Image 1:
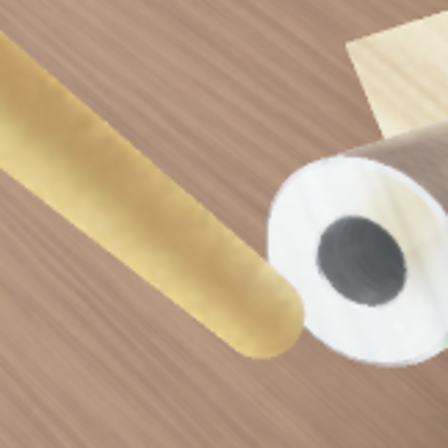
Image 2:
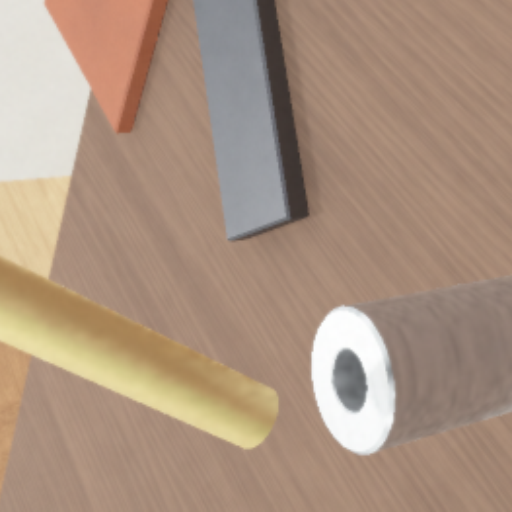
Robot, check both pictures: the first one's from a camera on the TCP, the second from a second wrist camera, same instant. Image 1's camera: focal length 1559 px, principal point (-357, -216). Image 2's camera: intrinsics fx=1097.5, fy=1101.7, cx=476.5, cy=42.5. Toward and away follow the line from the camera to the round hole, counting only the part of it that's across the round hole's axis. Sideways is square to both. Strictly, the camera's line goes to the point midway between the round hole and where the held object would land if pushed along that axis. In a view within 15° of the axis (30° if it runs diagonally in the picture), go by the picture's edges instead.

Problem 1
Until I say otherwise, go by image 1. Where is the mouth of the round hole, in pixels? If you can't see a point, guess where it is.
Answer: (359, 261)
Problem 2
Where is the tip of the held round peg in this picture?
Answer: (261, 314)
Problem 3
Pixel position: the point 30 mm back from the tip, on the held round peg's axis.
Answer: (27, 122)
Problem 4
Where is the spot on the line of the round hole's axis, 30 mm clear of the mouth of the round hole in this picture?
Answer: (107, 371)
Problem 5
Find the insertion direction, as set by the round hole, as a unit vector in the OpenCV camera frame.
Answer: [0.76, 0.00, 0.65]
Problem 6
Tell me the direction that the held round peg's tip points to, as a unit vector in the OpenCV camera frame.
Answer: [0.64, 0.54, 0.55]
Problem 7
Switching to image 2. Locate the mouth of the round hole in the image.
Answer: (348, 380)
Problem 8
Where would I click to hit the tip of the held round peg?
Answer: (257, 417)
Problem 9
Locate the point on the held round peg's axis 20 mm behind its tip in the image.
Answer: (74, 332)
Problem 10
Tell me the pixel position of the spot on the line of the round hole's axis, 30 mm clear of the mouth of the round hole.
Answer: (26, 457)
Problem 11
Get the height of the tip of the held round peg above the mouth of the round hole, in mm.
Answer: 8.3 mm
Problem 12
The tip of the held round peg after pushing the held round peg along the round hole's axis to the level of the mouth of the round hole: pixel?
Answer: (333, 398)
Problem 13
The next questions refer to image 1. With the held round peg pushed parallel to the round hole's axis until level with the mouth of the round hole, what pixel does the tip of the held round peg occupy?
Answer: (322, 287)
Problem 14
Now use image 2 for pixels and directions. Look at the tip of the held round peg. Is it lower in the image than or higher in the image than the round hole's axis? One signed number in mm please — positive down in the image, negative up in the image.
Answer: 1.3
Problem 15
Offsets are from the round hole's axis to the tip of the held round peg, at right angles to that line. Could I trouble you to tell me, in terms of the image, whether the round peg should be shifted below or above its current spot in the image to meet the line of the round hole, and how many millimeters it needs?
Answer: Above, 1.3 mm
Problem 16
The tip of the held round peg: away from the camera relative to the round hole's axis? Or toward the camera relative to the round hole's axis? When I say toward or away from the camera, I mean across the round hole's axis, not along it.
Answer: away
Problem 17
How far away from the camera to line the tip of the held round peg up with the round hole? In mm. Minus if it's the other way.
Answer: -3.2
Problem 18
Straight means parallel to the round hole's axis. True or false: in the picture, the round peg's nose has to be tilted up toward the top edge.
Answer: True
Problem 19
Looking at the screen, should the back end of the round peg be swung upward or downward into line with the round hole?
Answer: downward
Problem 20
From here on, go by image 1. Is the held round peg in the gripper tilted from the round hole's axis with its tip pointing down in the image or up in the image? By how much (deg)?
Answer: down, 26 deg
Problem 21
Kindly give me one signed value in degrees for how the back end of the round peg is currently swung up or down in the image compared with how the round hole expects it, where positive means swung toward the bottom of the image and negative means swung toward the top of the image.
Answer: -26°
